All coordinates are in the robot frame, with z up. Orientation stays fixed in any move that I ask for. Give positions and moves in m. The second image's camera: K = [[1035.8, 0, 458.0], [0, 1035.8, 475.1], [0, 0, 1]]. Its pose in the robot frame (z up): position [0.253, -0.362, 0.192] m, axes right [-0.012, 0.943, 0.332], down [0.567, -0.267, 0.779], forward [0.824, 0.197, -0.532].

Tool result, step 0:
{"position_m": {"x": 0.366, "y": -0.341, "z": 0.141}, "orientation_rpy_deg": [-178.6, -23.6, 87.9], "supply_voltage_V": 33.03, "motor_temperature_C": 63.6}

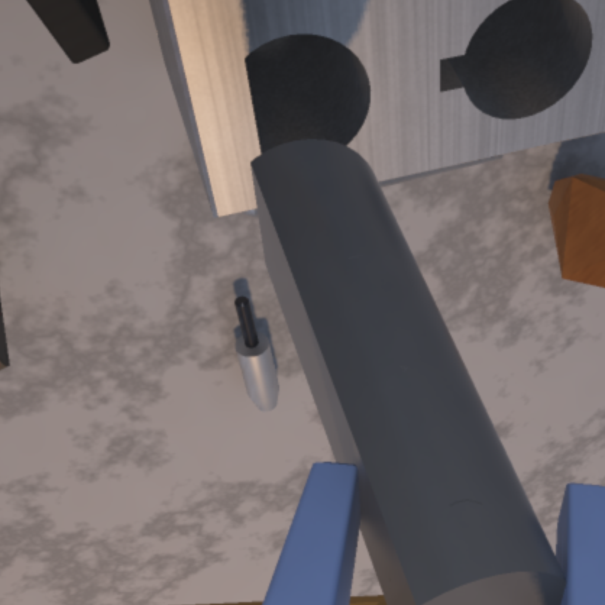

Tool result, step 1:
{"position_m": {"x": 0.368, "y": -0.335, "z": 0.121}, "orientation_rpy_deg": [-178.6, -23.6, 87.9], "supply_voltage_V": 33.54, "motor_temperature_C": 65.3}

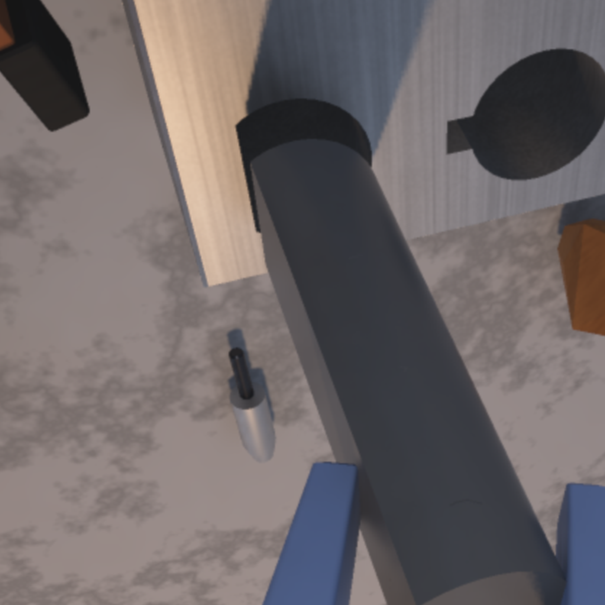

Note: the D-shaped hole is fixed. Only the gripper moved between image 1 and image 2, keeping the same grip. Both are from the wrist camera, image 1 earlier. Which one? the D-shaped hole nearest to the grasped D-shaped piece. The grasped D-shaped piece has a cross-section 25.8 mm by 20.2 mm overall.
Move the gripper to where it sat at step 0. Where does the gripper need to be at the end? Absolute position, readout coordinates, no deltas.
{"x": 0.366, "y": -0.341, "z": 0.141}

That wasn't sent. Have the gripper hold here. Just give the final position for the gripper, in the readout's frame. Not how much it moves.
{"x": 0.368, "y": -0.335, "z": 0.121}
